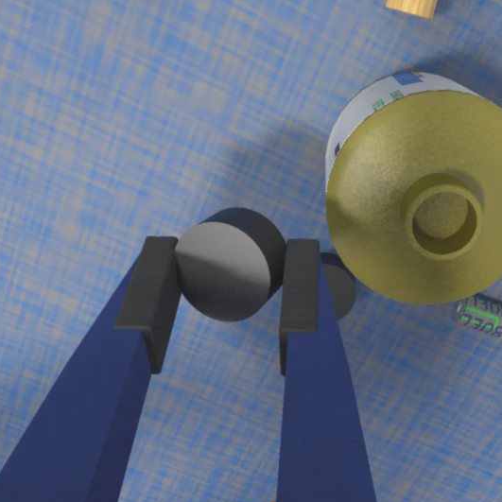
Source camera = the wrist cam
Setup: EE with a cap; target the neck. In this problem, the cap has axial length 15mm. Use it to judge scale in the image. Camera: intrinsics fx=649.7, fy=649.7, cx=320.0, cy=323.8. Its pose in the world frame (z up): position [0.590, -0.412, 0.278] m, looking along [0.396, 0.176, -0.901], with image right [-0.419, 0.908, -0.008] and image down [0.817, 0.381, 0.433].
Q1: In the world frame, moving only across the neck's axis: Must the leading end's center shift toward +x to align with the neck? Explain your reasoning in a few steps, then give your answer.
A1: Move to the right ≈ 59.3 mm, along [-0.51, 0.86, 0.00]
Move away from the viewer ≈ 0.1 mm, along [0.86, 0.51, 0.00]
x: 59.3 × -0.51 + 0.1 × 0.86 = -30.2 mm
So: no
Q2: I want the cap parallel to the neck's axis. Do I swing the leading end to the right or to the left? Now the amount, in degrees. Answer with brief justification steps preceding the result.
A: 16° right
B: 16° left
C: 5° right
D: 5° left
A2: Leading end at (243, 255)
10 mm back along its center line: (228, 266)
If it were straight, that would be at (239, 267)
The difference has a component of 10.2 px to the left
At about 3.63 px/mm, that's 10.2 / 3.63 = 2.8 mm
Its back end leans asin(2.8 / 10) = 16° that way, so its leading end points to the right
So: B
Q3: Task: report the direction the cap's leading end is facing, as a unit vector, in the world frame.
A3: [-0.11, 0.26, -0.96]
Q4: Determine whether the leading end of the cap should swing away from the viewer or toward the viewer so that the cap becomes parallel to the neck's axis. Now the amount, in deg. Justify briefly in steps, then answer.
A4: Leading end at (243, 255)
10 mm back along its center line: (228, 266)
If it were straight, that would be at (239, 267)
The difference has a component of 1.3 px toward the viewer
At about 3.47 px/mm, that's 1.3 / 3.47 = 0.4 mm
Its back end leans asin(0.4 / 10) = 2° that way, so its leading end points away from the viewer
So: 2° toward
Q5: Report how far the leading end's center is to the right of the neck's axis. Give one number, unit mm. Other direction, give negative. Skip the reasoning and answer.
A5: -59.3
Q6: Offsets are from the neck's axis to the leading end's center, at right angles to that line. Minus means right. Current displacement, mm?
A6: 59.3 mm
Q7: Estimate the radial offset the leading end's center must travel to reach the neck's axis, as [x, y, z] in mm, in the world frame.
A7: [-30.1, 51.1, 0.0]
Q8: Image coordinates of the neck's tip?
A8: (444, 223)
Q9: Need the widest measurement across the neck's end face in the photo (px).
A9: 78
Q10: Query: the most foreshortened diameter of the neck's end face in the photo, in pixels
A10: 71
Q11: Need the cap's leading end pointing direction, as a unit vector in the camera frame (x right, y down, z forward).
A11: [0.29, -0.41, 0.87]
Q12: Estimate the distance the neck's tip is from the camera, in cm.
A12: 20.0 cm
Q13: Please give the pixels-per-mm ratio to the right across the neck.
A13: 3.4
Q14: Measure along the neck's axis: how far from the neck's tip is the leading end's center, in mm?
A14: 11.6 mm
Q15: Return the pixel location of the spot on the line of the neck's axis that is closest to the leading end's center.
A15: (451, 236)
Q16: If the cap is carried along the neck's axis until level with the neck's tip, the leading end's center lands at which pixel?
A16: (247, 242)
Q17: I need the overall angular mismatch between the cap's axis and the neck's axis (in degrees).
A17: 17
